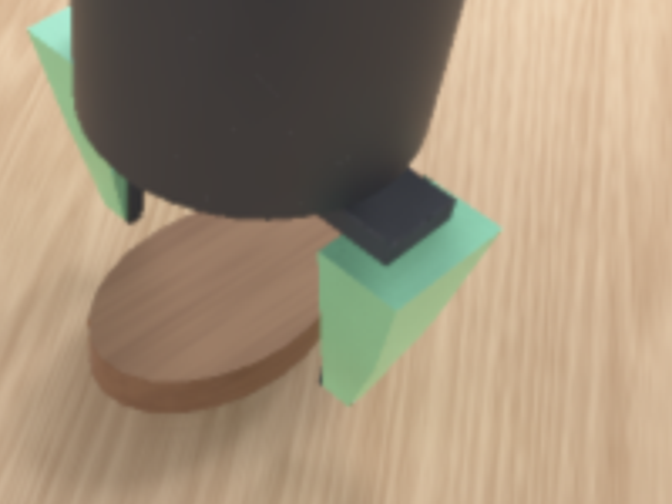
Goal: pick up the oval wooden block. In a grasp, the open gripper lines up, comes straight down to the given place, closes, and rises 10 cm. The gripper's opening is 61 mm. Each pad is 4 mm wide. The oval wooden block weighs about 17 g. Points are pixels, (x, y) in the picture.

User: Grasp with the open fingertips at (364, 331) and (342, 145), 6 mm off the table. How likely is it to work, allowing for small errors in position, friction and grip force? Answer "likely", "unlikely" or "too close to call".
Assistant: unlikely
